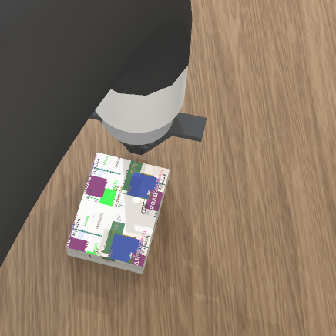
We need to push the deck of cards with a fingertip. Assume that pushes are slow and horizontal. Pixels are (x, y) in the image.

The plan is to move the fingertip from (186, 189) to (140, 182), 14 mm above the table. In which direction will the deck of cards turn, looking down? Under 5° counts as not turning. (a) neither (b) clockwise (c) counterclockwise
c
